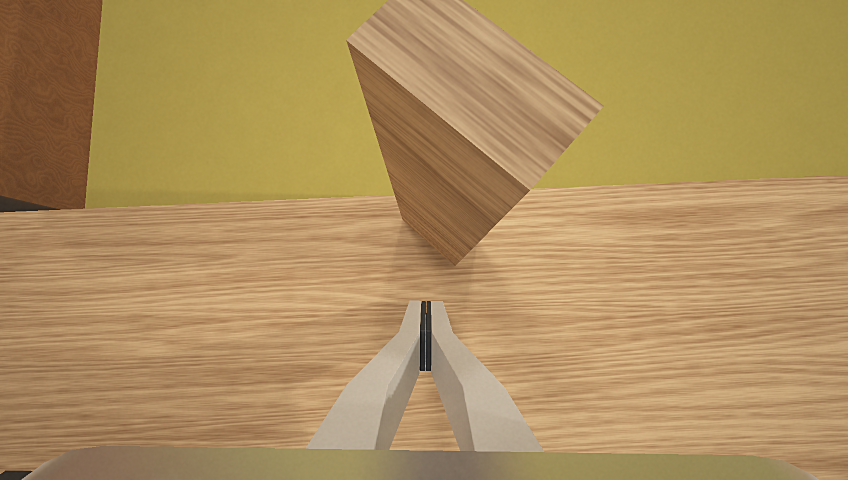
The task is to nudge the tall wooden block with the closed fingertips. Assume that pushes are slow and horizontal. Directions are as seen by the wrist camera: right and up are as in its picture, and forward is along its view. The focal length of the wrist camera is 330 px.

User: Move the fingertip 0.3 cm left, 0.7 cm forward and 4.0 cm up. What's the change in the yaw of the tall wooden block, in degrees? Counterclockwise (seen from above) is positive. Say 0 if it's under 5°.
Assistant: -22
